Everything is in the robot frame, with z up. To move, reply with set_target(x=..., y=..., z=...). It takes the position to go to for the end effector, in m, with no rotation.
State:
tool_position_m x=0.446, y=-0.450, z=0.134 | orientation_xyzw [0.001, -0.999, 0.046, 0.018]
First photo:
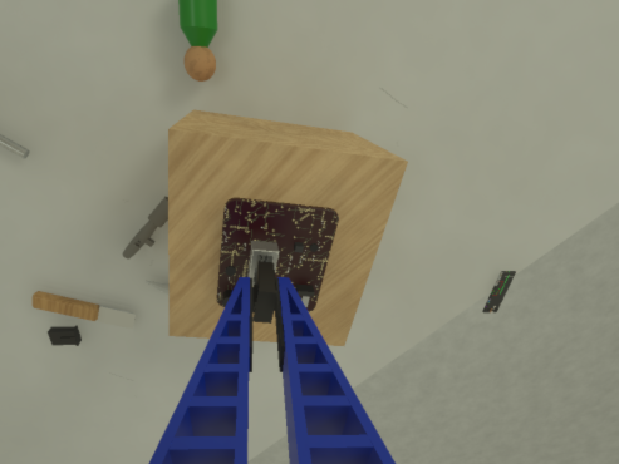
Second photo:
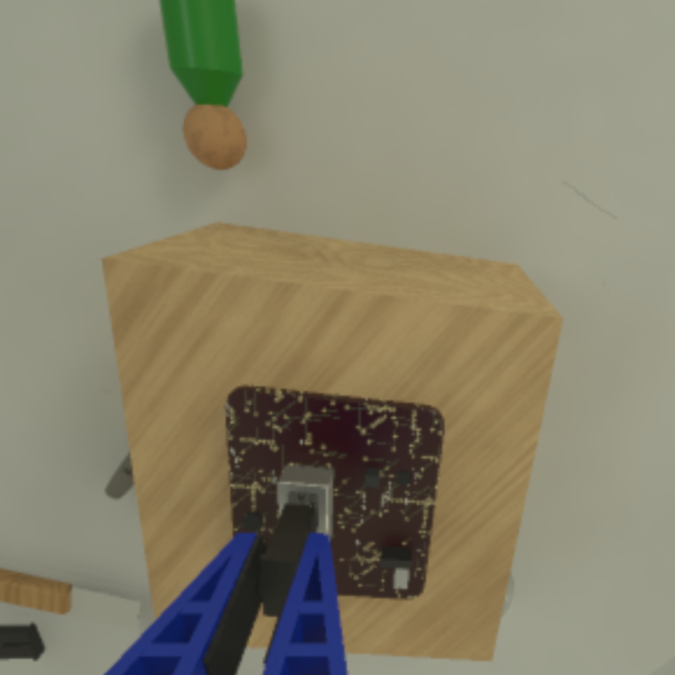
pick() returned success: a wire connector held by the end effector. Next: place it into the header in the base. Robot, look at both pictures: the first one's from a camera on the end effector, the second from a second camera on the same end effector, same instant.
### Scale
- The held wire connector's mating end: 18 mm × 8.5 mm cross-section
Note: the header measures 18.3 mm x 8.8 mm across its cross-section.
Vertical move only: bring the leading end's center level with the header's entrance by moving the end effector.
set_target(x=0.446, y=-0.450, z=0.128)
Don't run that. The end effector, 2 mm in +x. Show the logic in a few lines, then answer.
Now at x=0.446, y=-0.450, z=0.134
Move by x=0.002, y=0.000, z=0.000
x: 0.446 + 0.002 = 0.448
y: -0.450 + 0.000 = -0.450
z: 0.134 + 0.000 = 0.134
So: set_target(x=0.448, y=-0.450, z=0.134)
